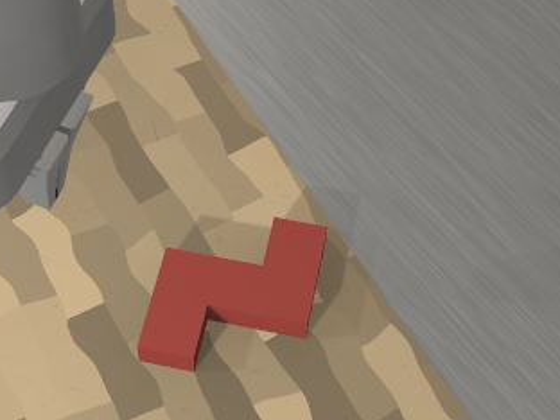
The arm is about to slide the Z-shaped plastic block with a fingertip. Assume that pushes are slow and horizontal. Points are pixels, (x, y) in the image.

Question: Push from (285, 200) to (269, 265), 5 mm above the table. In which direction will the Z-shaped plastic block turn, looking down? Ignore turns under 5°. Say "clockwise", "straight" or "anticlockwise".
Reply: clockwise

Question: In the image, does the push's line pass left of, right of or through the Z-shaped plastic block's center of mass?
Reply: Right of it

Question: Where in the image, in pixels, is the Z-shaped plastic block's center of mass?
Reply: (235, 292)
